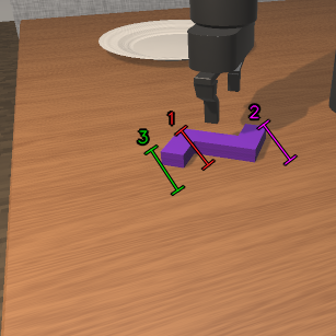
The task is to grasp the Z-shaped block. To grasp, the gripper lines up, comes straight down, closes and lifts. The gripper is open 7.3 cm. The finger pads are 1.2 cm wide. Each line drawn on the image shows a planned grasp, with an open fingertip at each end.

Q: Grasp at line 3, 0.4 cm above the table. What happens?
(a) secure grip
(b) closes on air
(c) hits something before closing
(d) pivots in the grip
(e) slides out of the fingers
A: e
